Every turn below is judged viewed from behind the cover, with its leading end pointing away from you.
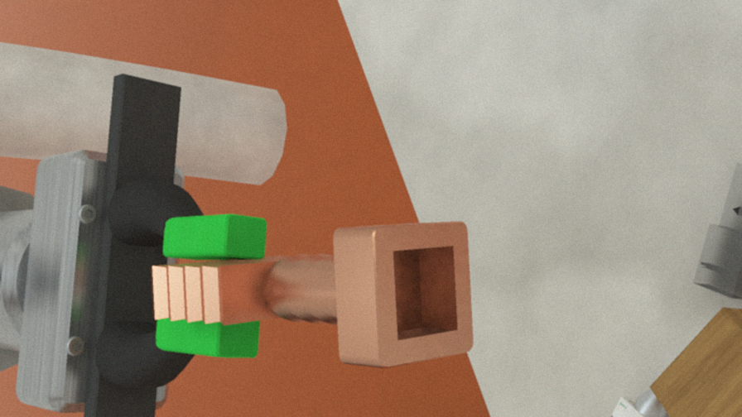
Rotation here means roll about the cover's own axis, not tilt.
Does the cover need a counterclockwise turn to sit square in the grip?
Yes
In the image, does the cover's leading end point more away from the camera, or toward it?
Toward
